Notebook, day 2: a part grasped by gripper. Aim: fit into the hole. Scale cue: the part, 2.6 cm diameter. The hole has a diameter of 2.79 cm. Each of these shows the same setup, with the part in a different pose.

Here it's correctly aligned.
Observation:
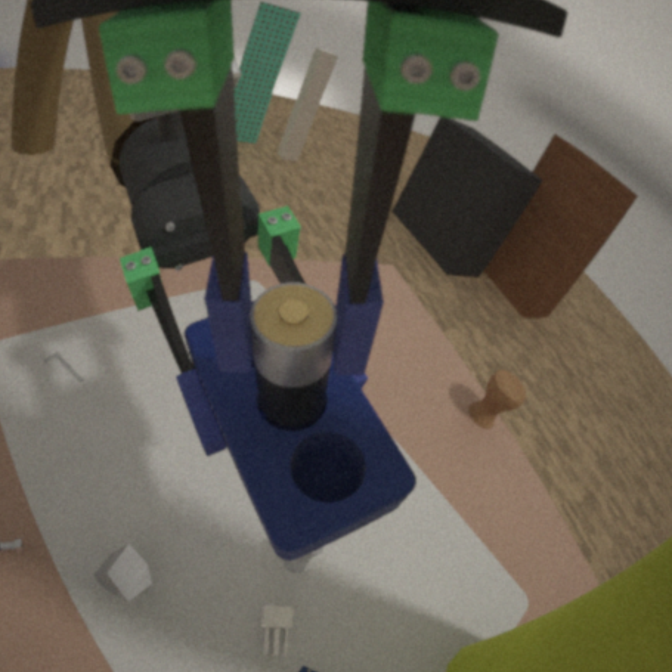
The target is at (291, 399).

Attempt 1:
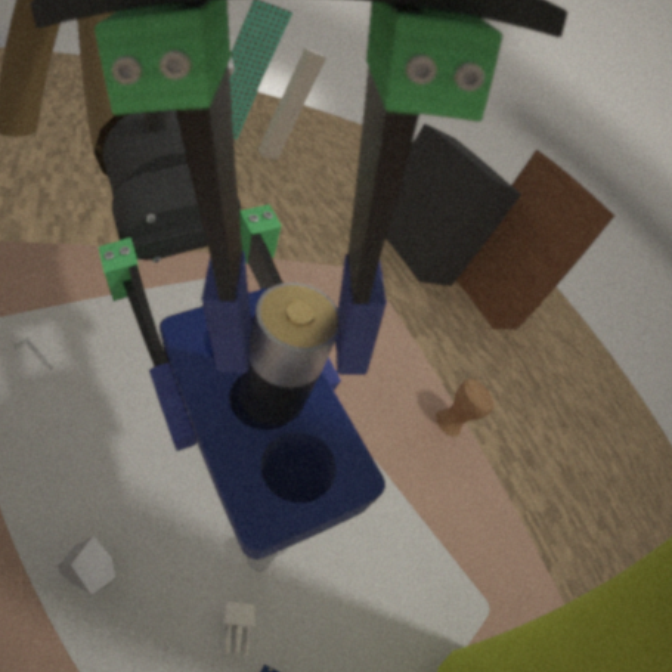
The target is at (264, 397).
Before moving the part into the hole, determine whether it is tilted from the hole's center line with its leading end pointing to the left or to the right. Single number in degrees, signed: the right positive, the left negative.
-5.5
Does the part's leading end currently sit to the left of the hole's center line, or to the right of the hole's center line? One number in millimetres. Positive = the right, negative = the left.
+3.0

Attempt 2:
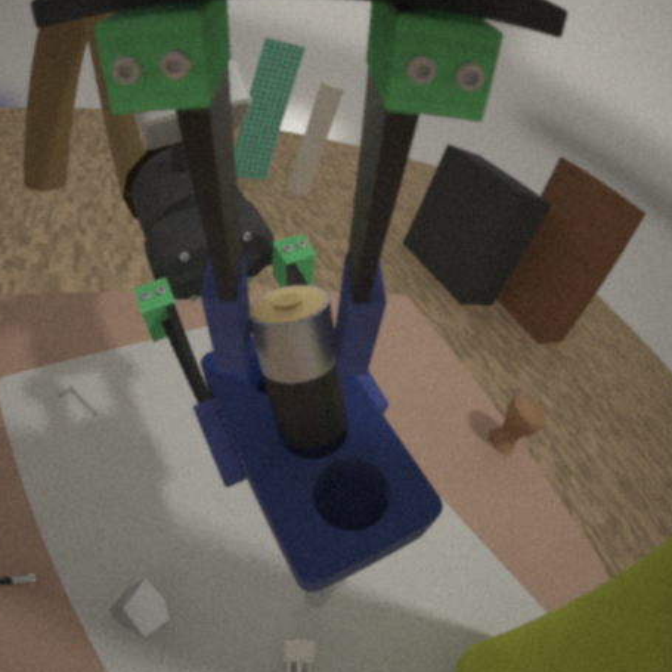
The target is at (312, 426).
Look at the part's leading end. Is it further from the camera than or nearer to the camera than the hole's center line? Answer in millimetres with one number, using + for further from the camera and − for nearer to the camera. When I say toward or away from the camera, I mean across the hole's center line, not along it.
-2.2
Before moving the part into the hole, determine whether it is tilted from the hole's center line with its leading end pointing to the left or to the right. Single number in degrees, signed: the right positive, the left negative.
+9.3
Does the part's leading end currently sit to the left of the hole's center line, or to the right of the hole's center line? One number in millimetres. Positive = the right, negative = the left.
+0.1

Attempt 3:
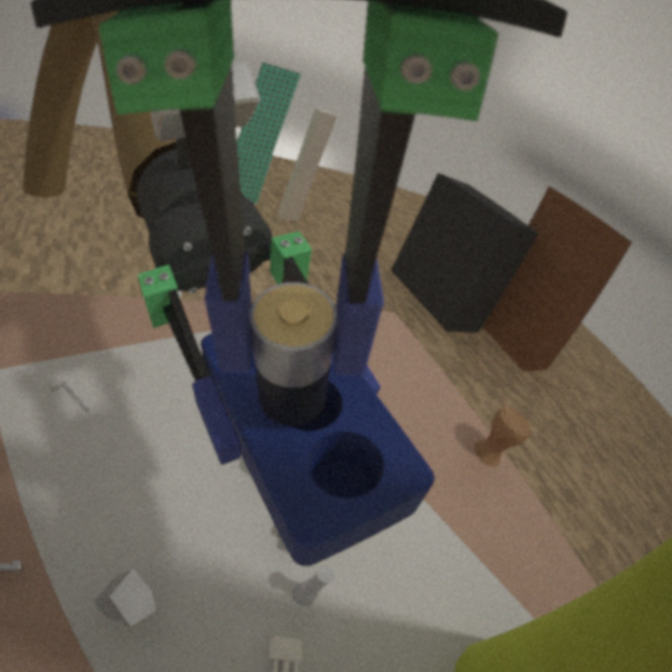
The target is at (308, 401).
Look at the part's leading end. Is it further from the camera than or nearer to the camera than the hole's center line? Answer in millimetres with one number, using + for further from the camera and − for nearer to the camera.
-1.0
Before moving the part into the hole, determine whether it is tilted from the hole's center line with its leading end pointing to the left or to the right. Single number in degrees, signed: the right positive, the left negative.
-0.3
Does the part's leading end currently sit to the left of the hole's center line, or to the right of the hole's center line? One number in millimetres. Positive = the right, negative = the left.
-6.5

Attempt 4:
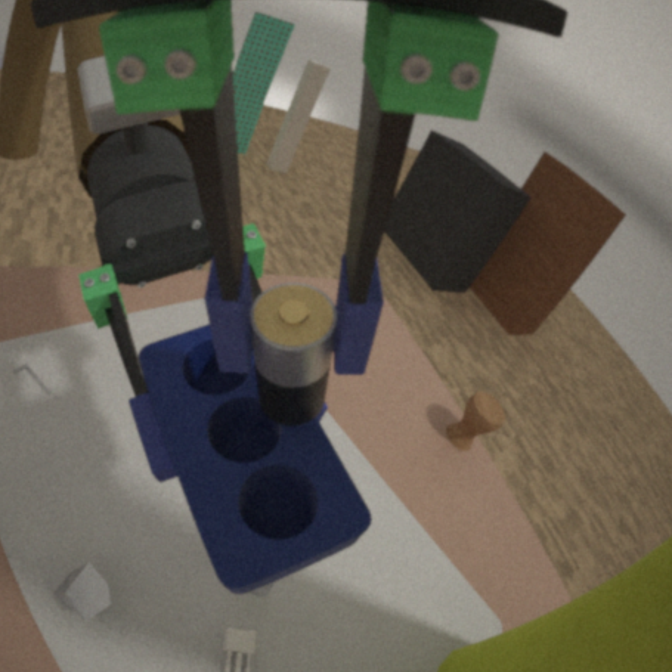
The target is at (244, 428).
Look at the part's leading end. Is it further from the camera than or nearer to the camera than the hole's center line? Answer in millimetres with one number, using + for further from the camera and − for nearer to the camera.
+13.4
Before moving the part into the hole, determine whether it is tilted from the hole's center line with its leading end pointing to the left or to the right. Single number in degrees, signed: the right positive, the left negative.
+2.3
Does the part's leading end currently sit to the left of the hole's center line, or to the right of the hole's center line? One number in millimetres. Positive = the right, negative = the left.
+18.1

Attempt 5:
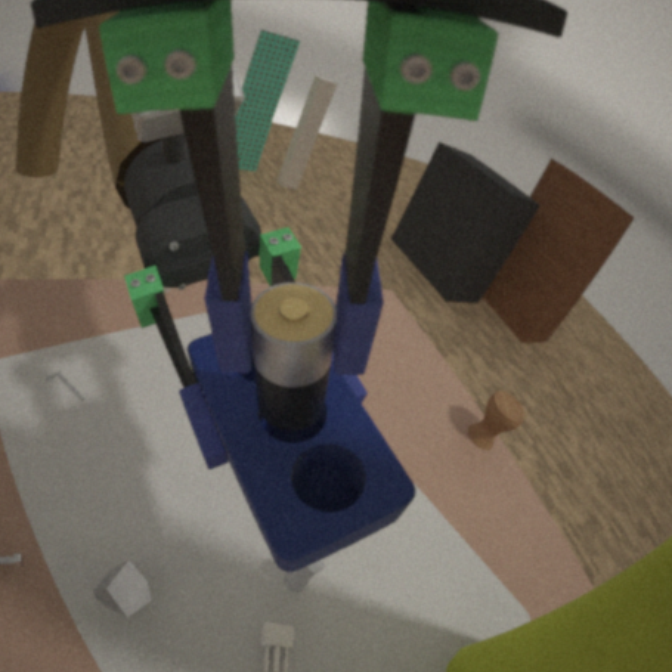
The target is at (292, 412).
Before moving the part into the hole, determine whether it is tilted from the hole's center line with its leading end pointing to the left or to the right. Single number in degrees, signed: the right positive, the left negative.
-0.2
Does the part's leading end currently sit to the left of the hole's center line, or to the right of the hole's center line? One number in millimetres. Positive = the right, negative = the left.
-0.6

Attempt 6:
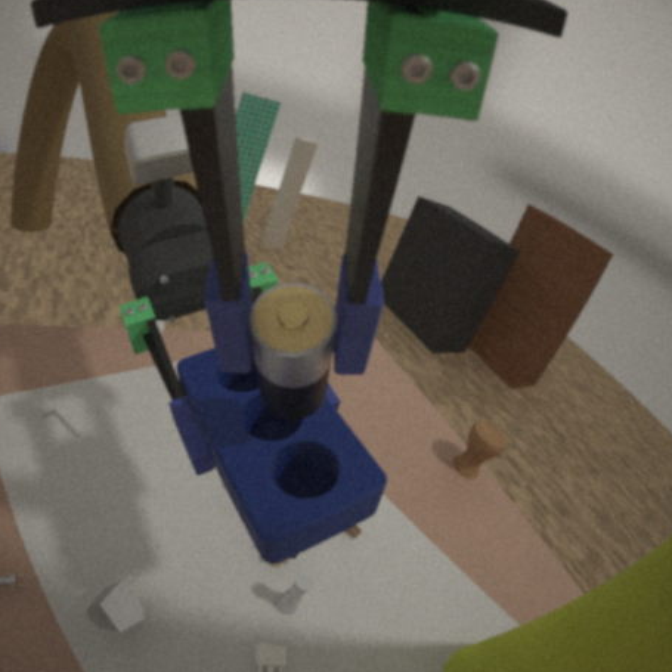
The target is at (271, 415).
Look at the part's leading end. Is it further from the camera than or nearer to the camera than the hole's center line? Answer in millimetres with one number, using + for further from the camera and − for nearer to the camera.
-6.8
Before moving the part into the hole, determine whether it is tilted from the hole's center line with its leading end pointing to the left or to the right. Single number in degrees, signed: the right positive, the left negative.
+1.0
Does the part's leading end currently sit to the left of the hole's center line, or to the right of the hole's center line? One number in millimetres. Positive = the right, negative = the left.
+9.1

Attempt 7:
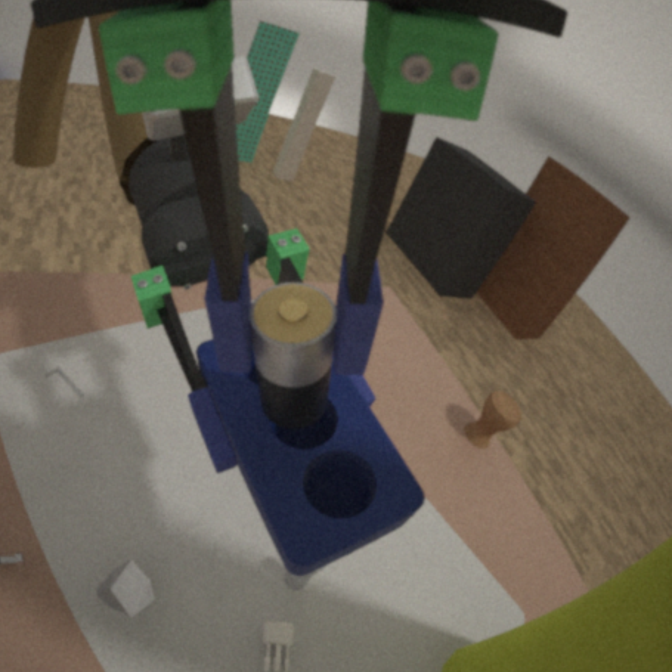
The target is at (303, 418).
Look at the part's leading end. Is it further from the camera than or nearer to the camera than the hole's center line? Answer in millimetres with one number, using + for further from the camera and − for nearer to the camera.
+2.3
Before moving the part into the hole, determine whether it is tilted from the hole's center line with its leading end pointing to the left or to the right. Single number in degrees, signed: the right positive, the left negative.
+2.6
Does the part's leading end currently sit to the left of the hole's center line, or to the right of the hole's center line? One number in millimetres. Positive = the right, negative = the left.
-4.5
